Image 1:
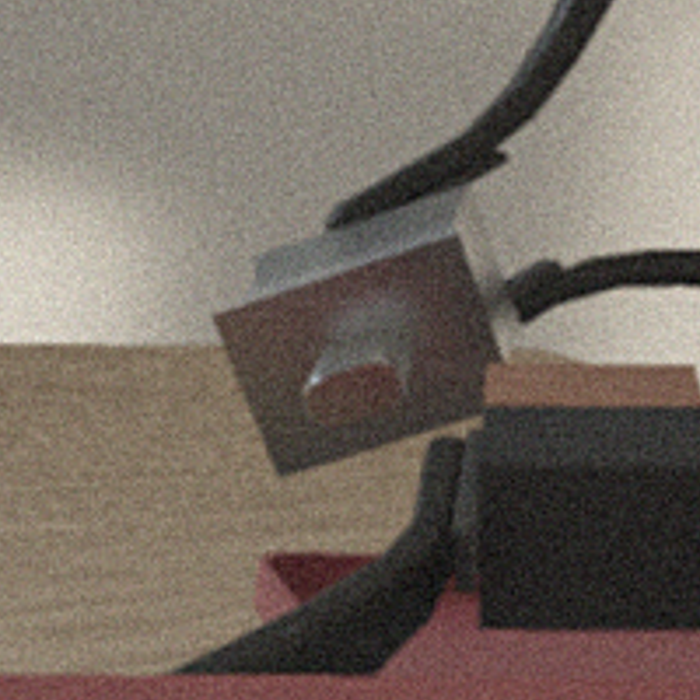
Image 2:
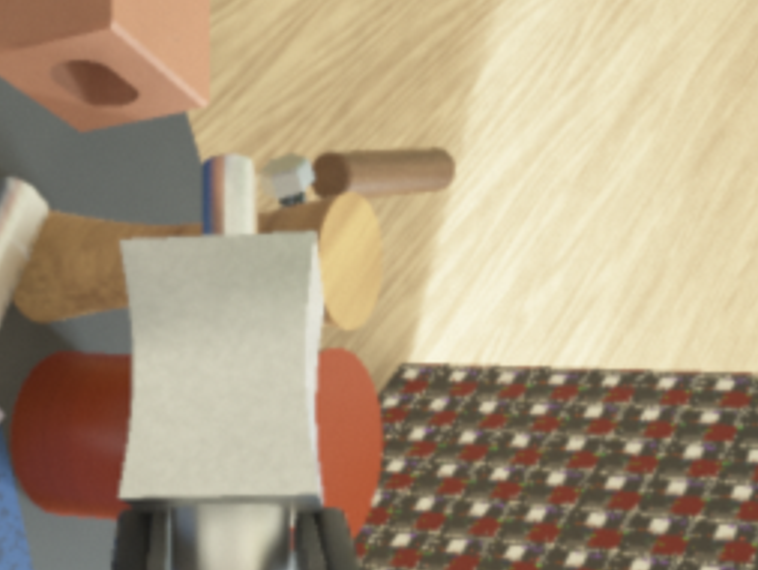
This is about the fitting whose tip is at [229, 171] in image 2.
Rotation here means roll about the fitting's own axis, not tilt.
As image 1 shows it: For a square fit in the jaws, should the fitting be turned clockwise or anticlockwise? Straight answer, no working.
anticlockwise
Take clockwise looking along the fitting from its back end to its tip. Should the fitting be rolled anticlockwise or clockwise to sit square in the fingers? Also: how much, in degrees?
clockwise, 7°
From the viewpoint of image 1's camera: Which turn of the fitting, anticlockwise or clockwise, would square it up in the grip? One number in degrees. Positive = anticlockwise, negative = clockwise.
7
